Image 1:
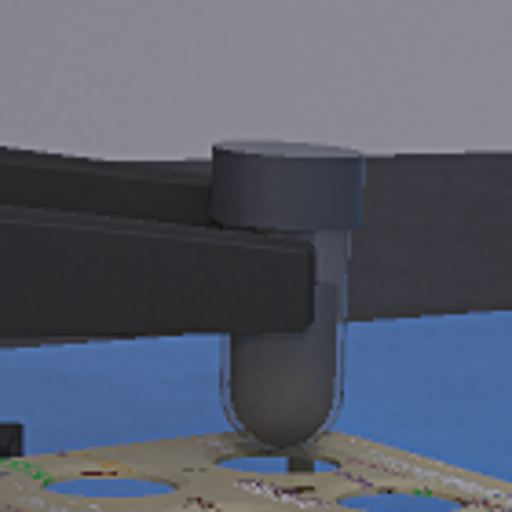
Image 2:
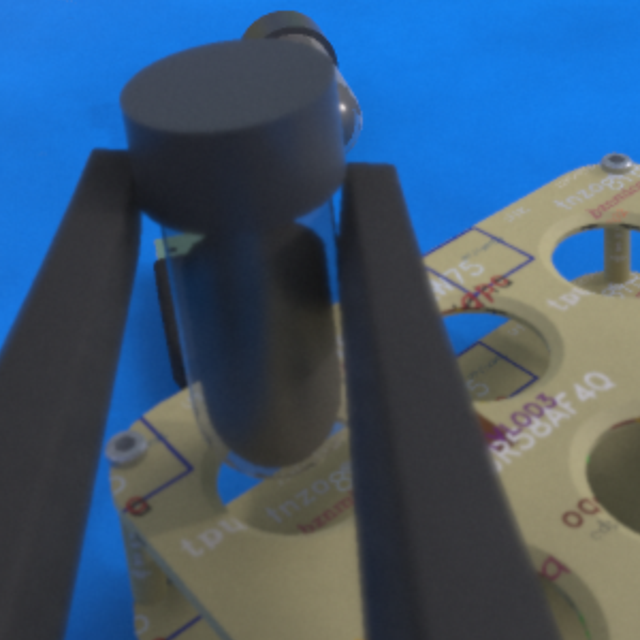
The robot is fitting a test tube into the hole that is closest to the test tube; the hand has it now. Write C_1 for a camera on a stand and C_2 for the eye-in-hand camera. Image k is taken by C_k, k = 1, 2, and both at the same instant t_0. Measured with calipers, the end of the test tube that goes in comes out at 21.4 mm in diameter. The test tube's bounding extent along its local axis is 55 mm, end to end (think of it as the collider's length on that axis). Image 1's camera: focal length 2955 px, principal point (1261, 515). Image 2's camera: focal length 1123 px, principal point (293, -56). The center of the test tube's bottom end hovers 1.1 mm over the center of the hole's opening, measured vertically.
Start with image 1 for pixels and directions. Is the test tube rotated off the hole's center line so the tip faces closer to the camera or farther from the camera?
closer
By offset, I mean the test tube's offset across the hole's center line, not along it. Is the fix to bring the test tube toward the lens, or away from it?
Toward the lens, 2 mm.
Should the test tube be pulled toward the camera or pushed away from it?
pulled
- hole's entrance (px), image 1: (278, 457)
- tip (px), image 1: (280, 449)
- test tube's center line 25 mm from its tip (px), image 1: (284, 313)
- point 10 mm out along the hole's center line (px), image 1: (279, 403)
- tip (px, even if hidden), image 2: (282, 454)
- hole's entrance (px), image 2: (297, 461)
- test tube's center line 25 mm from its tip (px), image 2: (259, 294)
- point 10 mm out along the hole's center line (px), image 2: (290, 399)
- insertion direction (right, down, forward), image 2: [0.09, 0.95, 0.30]
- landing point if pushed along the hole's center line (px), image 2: (283, 460)
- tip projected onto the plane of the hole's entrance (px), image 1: (280, 455)
